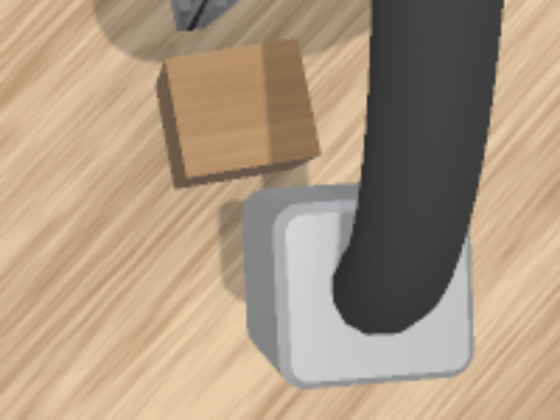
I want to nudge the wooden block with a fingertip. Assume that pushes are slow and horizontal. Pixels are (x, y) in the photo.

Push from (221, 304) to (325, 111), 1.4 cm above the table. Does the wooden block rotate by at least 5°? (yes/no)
yes

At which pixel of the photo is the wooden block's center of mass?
(232, 117)

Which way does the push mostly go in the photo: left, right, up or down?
up
